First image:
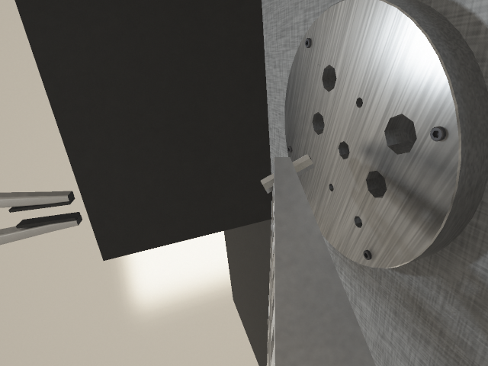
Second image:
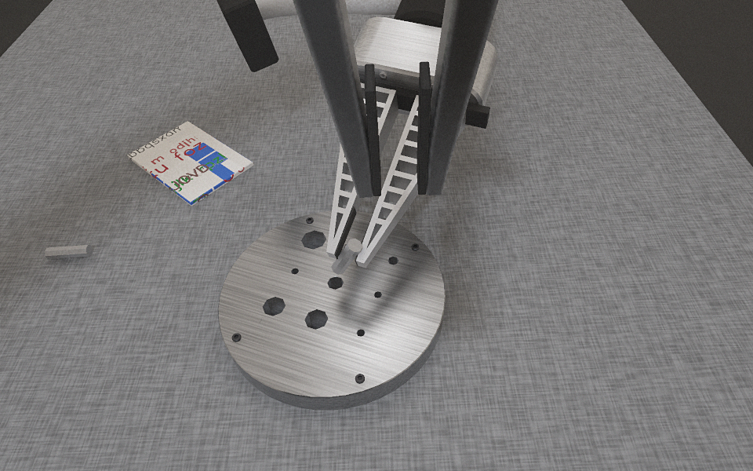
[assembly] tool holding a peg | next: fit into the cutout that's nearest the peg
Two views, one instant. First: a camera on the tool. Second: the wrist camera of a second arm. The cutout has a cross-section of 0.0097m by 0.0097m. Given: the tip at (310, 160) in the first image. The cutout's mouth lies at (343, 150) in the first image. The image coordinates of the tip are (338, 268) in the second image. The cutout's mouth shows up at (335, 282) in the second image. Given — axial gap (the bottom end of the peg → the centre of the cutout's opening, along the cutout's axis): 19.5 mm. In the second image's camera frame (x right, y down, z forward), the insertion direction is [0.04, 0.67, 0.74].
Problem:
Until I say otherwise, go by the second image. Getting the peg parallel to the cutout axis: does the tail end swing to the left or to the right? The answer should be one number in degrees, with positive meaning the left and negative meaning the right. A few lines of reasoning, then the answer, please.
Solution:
Tip at (338, 268)
30 mm back along its center line: (354, 245)
If it were straight, that would be at (333, 235)
The difference has a component of 19.7 px to the right
At about 1.74 px/mm, that's 19.7 / 1.74 = 11.3 mm
Its tail end leans asin(11.3 / 30) = 22° that way, so its tip points to the left
Final answer: 22

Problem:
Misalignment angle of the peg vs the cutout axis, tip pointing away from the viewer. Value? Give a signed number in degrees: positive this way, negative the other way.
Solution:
15

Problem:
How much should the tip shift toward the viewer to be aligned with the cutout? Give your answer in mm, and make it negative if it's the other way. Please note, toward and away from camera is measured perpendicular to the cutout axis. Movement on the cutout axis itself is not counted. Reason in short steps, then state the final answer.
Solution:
The second image: tip at (338, 268), cutout at (335, 282)
The first image: tip at (310, 160), cutout at (343, 150)
Let g be the gap along the axis, d the offset away from the second image's camera, and s the offset to the right in the second image
s ≈ 3.2 mm
In the second image it looks 8.7 mm out along the axis: 0.61 g + 0.8 d - 0.01 s = 8.7
In the first image it looks 18.6 mm out along the axis: 0.82 g - 0.56 d + 0.11 s = 18.6
Solving: g = 19.5 mm, d = -4.0 mm
Final answer: -4.0

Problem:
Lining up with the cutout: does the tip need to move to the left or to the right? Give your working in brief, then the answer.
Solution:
Tip at (338, 268), cutout at (335, 282)
Gap along the axis ≈ 19.5 mm
Pushed straight in, it lands at (341, 286)
Its miss has a component of 4.9 px to the right
Scale that way ≈ 1.54 px/mm
Offset = 4.9 / 1.54 = 3.2 mm
Final answer: left
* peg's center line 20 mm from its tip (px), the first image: (279, 178)
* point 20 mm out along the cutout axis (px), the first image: (312, 156)
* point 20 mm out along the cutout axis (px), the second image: (332, 263)
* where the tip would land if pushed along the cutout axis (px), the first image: (339, 155)

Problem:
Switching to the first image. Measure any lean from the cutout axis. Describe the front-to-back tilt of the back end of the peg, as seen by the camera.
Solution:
Leaning away from the camera
